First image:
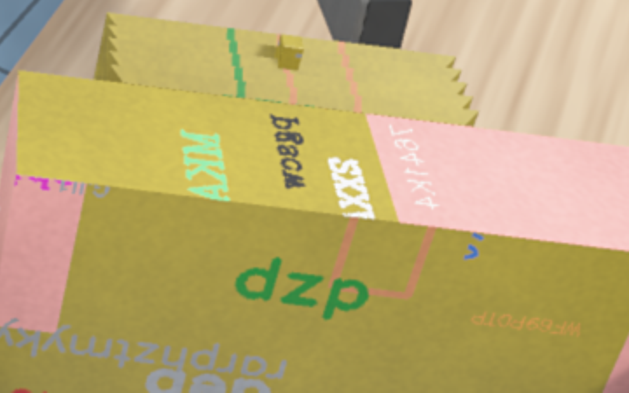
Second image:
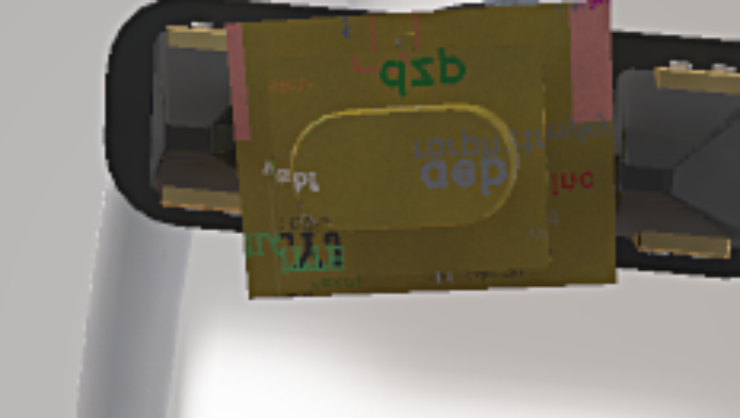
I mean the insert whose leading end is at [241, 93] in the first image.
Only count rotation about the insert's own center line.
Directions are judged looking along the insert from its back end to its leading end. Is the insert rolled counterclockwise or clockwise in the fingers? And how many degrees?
8 degrees clockwise
